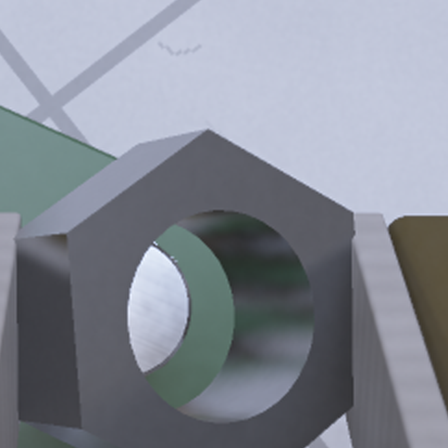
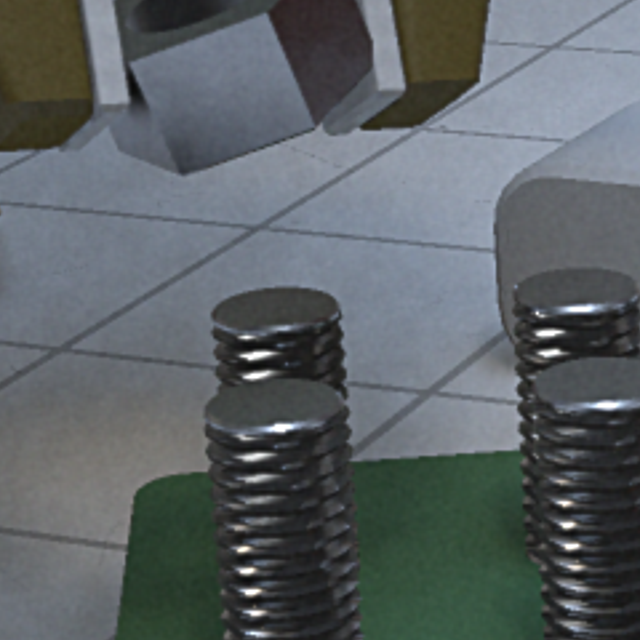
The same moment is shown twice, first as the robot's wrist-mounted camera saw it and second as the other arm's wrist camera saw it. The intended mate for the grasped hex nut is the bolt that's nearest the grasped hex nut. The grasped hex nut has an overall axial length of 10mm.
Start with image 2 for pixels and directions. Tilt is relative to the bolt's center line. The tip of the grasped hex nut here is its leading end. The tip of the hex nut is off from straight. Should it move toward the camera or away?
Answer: toward
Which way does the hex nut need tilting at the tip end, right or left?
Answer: Left
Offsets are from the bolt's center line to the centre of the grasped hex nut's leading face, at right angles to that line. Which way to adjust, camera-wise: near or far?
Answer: Near.
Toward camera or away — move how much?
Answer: 1.4 mm toward the camera.
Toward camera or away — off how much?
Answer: 1.4 mm away from the camera.
